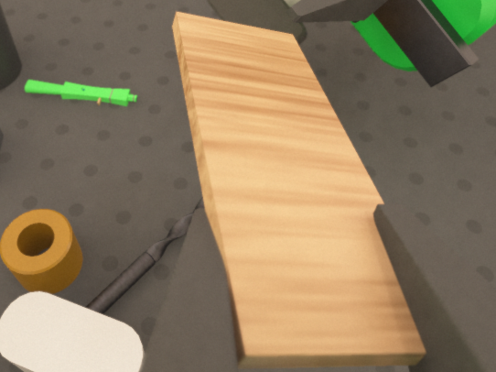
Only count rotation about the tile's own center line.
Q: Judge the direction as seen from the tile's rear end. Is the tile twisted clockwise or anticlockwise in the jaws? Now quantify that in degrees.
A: 16° clockwise
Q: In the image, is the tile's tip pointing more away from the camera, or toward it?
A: away
